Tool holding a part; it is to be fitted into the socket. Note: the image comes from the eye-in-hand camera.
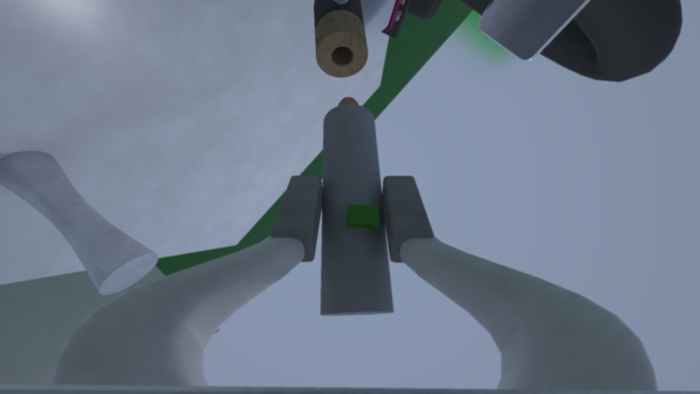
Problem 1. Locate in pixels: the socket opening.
(342,56)
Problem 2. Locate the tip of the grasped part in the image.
(348,103)
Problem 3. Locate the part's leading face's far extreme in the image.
(348,109)
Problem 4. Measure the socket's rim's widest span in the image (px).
21 px
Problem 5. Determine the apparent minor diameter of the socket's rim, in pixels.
18 px
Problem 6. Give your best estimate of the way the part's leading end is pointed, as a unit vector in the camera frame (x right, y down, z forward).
[-0.03, -0.89, 0.45]
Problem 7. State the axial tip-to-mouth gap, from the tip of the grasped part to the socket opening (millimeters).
14.2 mm
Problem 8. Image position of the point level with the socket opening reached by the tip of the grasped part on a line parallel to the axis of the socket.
(344,69)
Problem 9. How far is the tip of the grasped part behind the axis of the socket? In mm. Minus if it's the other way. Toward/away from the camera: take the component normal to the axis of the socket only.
4.8
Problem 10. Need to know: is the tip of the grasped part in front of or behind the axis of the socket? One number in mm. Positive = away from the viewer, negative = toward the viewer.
4.8
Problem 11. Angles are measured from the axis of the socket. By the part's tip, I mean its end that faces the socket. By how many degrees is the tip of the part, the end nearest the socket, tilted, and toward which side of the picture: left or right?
2° to the right
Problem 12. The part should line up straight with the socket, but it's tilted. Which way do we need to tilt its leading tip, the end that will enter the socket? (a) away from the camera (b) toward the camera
b
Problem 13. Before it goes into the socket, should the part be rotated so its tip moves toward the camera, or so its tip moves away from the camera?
It should be rotated so its tip moves toward the camera.
